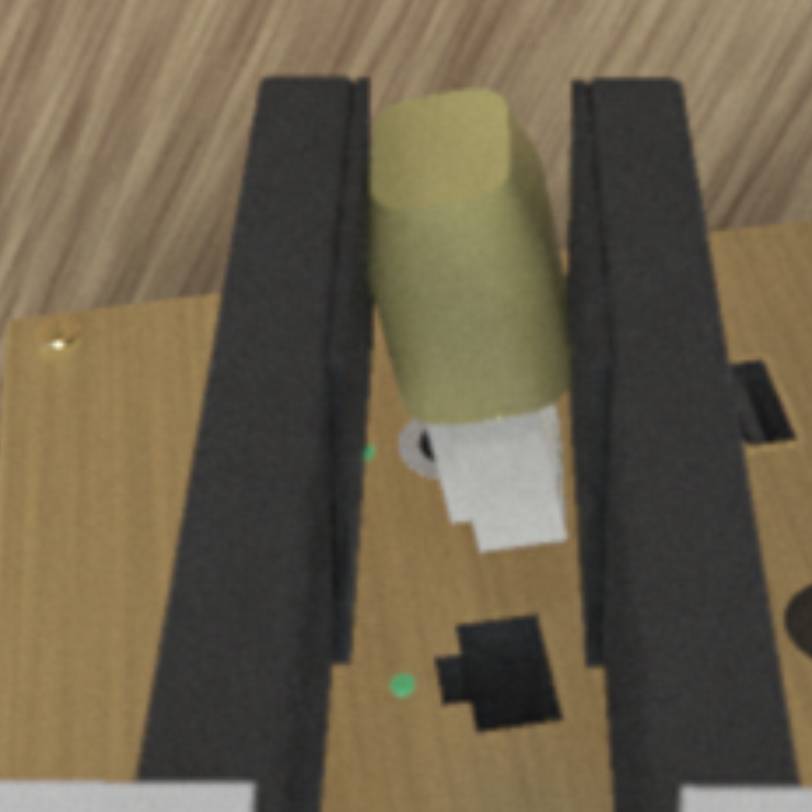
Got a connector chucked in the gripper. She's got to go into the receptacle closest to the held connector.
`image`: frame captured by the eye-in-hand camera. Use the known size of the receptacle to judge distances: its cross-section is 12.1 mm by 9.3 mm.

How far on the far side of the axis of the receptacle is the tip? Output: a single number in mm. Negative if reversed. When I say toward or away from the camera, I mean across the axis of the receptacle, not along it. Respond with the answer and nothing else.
0.3
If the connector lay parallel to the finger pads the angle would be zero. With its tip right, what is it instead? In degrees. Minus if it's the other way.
11
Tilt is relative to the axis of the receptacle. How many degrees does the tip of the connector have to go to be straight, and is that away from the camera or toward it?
4°, toward the camera
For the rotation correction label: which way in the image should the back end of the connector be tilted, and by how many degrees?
Right, 8°
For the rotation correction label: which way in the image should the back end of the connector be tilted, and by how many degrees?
Right, 8°
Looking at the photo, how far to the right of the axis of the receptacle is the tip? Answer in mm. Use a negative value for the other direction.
1.8
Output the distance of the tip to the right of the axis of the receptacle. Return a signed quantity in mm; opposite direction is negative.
1.8
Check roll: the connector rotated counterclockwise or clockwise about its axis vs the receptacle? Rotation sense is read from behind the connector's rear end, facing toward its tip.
clockwise
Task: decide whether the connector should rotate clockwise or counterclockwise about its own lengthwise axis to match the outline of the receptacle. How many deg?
9° counterclockwise
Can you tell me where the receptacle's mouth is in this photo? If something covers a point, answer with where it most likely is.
[507, 671]
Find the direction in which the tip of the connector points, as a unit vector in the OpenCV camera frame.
[0.19, 0.86, 0.48]
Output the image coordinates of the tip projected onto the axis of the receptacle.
[498, 495]
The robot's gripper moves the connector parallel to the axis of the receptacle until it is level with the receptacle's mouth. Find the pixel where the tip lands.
[530, 667]
